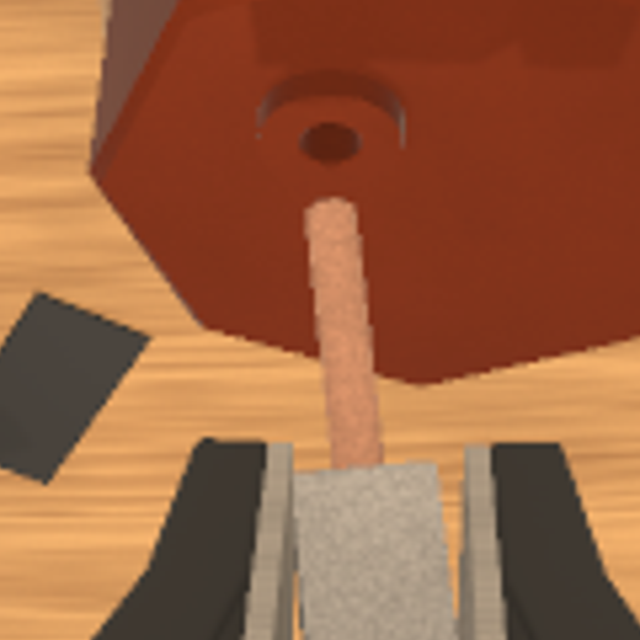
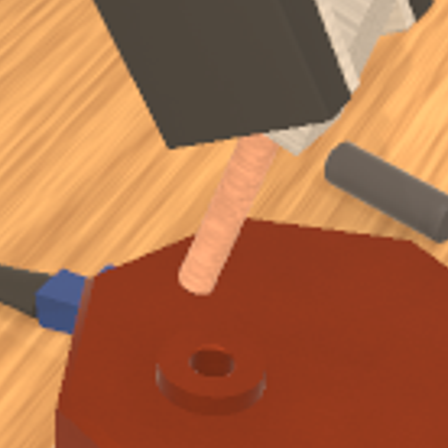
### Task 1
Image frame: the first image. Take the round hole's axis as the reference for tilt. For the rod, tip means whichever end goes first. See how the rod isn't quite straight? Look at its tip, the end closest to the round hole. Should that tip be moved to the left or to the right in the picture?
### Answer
Right

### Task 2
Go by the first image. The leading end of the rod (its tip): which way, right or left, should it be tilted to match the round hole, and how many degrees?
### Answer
Right, 7°

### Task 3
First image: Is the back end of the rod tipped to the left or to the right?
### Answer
right

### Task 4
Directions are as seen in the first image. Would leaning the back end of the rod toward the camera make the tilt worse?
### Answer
No

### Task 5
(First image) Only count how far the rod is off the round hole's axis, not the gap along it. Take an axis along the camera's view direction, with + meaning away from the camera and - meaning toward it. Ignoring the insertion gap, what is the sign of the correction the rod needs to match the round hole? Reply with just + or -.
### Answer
+

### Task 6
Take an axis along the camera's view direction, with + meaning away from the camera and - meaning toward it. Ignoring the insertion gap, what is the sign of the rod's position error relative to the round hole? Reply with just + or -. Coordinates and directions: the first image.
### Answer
-
